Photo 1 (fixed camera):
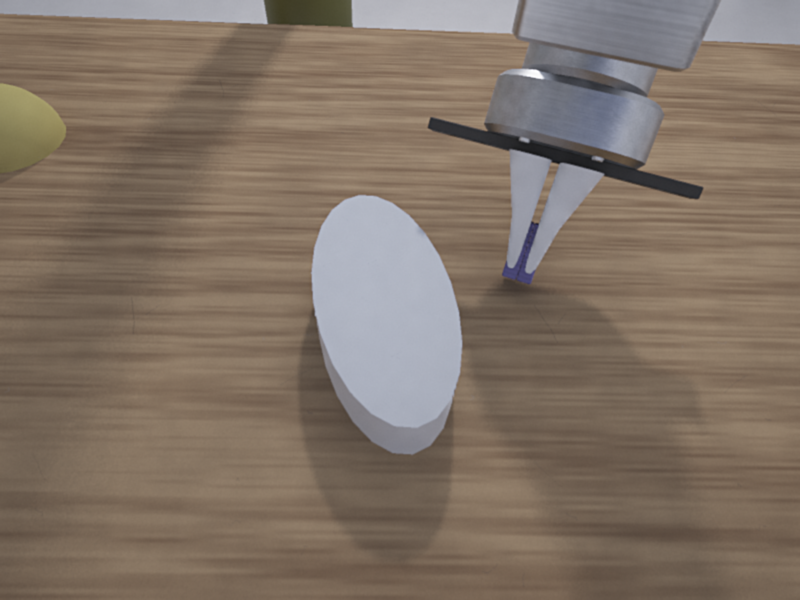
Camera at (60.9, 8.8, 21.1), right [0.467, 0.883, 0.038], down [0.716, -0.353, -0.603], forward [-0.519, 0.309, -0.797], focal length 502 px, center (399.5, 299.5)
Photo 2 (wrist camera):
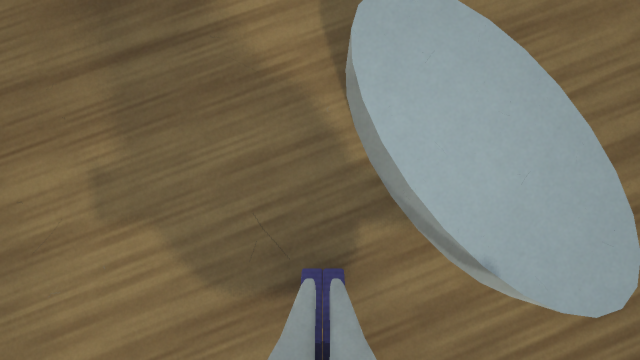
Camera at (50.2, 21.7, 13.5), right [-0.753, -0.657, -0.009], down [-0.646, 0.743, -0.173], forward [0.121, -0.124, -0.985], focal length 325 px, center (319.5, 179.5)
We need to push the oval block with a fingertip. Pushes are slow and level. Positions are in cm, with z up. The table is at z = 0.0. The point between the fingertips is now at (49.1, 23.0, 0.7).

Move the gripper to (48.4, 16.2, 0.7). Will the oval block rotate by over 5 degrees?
No.

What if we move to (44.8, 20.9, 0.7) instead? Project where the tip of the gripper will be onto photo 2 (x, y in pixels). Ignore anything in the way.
(445, 318)

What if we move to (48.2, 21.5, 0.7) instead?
(363, 268)
